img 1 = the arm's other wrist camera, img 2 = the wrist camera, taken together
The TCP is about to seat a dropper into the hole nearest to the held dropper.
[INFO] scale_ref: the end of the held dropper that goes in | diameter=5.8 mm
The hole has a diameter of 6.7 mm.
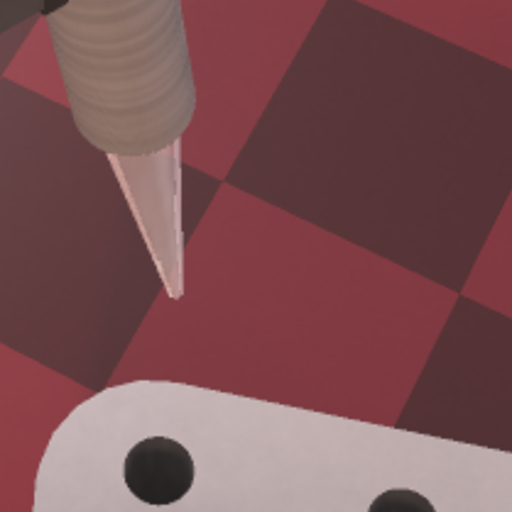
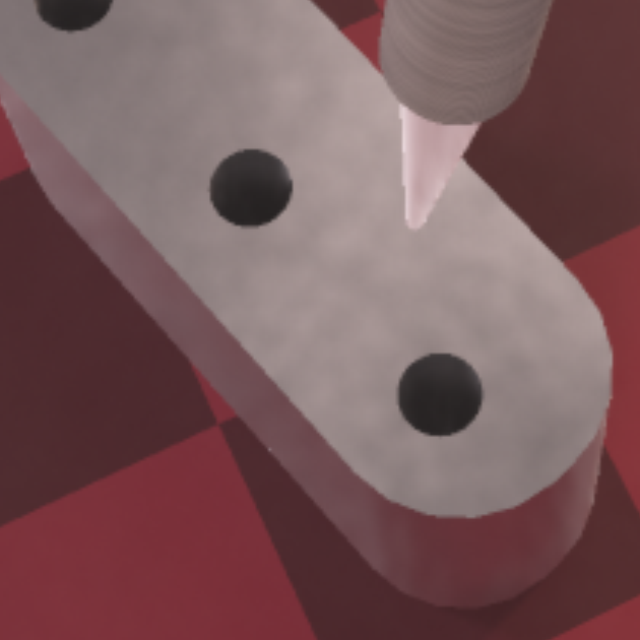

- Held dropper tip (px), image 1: (175, 291)
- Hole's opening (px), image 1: (158, 470)
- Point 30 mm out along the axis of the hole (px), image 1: (163, 349)
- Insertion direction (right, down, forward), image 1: [0.02, 0.52, 0.85]
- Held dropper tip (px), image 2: (415, 220)
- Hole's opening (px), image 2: (439, 394)
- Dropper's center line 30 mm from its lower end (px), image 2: (453, 62)
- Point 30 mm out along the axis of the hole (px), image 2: (432, 274)
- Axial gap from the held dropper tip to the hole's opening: 41 mm
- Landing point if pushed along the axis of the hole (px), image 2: (428, 393)
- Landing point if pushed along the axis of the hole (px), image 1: (167, 465)
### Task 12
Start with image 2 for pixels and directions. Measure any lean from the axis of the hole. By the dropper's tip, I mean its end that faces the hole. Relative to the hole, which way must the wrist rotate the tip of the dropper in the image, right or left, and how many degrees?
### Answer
Right, 5.1 degrees
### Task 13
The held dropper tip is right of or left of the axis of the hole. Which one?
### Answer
Left
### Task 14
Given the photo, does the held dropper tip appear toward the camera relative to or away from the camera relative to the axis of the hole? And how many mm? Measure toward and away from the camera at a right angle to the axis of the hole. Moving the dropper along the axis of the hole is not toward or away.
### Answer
0 mm
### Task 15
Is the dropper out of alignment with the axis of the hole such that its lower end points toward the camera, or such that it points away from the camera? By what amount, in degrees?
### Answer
Away, 3.4 deg
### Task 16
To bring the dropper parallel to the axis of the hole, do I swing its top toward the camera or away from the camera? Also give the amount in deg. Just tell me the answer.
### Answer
Away, 3.4 deg
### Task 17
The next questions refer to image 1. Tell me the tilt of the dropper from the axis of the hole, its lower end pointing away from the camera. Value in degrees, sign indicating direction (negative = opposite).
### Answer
1.0
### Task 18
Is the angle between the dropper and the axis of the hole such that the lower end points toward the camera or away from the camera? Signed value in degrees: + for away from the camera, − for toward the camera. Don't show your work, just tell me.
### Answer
1.0
